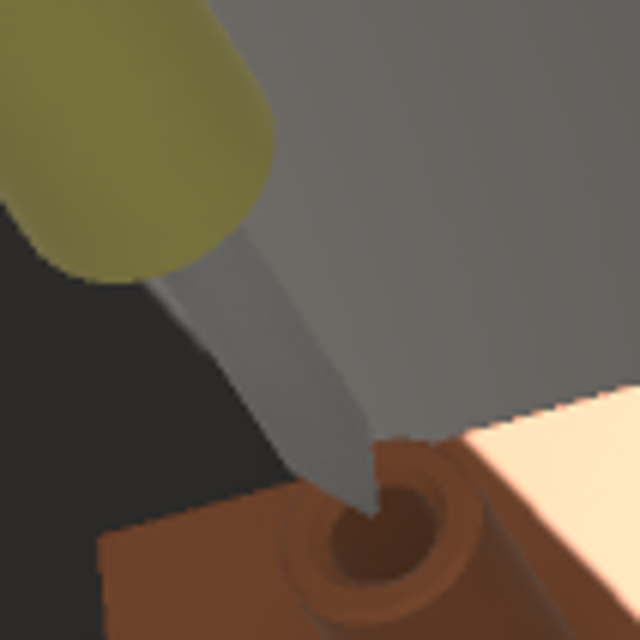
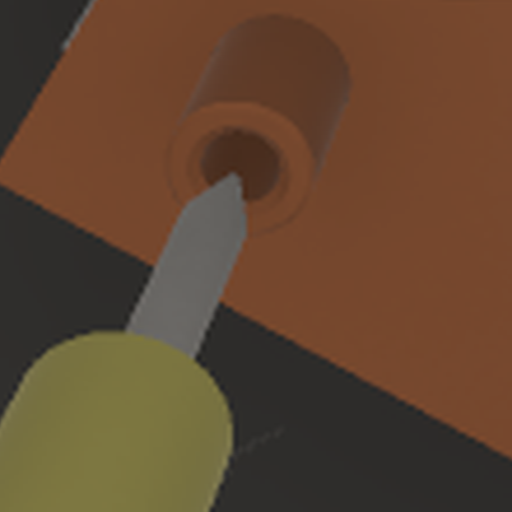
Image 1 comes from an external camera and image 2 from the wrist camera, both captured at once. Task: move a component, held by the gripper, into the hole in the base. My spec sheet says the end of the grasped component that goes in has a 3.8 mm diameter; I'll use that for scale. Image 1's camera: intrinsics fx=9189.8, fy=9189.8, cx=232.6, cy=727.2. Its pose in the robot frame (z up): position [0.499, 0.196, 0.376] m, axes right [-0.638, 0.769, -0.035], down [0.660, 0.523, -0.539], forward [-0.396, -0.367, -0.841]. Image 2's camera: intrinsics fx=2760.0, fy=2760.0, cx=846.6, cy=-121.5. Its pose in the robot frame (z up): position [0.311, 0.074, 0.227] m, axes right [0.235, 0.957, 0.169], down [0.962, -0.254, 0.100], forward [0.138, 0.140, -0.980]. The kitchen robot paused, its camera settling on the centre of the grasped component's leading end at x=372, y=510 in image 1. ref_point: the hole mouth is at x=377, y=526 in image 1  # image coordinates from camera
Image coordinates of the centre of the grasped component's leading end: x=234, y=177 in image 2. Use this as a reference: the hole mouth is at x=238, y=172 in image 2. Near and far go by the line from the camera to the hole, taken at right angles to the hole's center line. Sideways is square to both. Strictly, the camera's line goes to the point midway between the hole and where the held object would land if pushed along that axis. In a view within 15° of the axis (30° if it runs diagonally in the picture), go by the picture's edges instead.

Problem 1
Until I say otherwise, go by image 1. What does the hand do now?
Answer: It's lined up and straight, so push it straight in.
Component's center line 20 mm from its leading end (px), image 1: x=202, y=251
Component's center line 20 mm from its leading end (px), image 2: x=153, y=359
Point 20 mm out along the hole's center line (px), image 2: x=158, y=351
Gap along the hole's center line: 1.0 mm
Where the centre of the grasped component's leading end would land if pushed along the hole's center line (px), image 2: x=238, y=169
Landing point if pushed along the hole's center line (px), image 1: x=380, y=523

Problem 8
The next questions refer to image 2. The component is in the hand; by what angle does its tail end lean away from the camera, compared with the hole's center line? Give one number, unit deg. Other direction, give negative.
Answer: 0
